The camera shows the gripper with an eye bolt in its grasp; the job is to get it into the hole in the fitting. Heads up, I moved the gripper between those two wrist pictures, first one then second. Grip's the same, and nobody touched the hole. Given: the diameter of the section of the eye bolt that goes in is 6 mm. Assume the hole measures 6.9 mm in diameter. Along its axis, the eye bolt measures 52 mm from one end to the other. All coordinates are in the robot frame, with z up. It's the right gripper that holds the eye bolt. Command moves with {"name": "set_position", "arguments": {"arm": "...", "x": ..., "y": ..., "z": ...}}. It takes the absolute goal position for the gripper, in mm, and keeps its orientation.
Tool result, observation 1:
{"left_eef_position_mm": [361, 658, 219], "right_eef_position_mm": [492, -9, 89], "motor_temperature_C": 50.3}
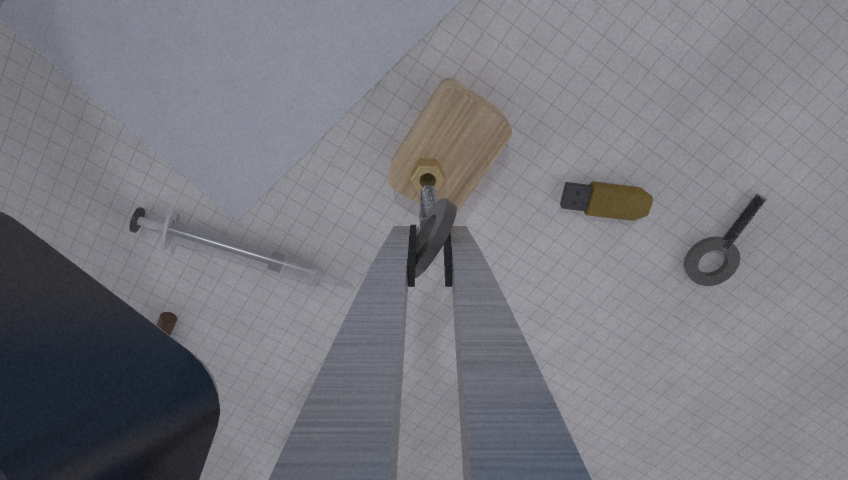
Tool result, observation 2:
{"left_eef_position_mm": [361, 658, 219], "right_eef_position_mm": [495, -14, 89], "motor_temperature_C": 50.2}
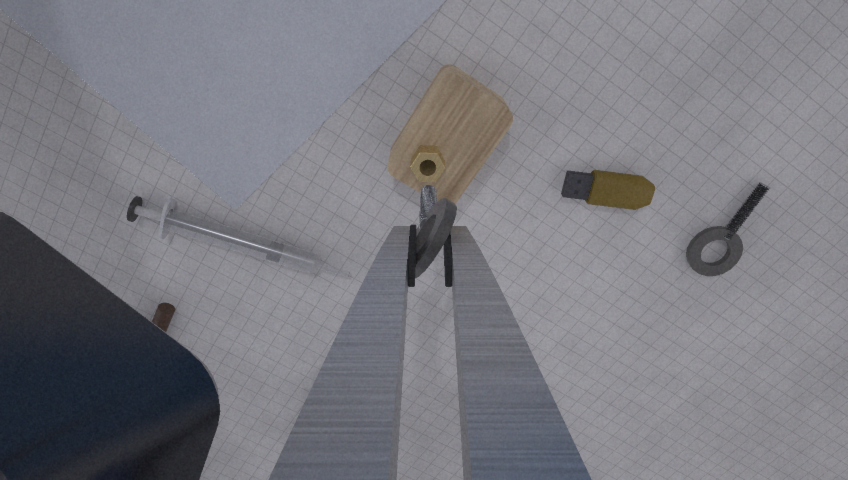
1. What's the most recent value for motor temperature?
50.2 C
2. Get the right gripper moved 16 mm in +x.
{"name": "set_position", "arguments": {"arm": "right", "x": 511, "y": -14, "z": 89}}
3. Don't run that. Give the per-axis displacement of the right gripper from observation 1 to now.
[3, -5, 0]
